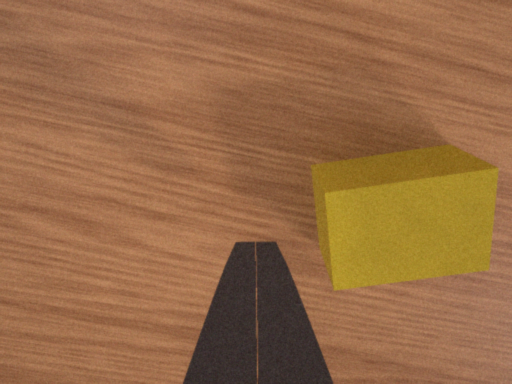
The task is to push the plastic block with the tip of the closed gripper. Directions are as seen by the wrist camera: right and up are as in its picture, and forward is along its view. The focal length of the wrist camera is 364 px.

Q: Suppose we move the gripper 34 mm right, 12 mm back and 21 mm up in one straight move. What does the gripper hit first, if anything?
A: The plastic block
